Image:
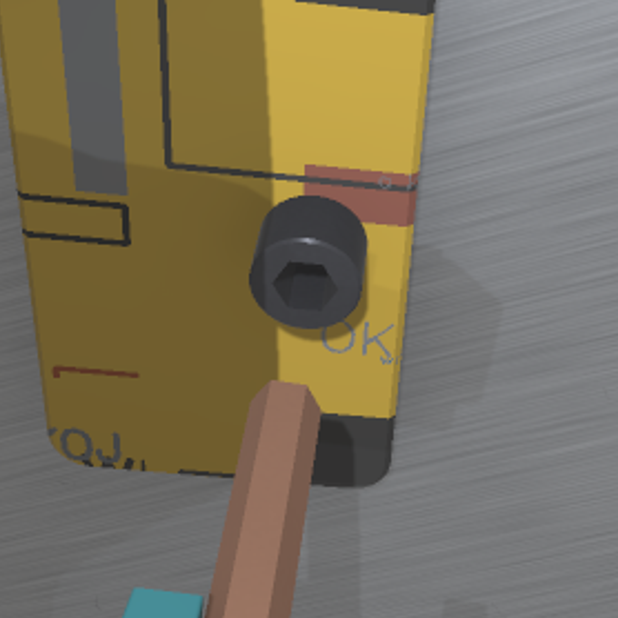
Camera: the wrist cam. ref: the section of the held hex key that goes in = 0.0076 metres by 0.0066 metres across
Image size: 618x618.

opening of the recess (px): (305, 286)
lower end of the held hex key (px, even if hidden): (286, 402)
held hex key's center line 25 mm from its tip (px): (254, 579)
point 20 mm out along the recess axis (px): (285, 390)
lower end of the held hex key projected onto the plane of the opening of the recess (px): (312, 259)
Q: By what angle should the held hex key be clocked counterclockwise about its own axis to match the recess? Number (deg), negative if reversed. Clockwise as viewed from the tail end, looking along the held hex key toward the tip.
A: 4
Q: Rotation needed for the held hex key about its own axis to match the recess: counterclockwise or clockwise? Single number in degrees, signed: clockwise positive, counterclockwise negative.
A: -4
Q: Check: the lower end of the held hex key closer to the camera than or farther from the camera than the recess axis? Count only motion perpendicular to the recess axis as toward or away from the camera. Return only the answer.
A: closer
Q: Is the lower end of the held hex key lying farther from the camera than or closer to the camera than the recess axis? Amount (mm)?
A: closer, 4 mm
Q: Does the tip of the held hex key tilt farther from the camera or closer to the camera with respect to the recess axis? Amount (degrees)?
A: 0°
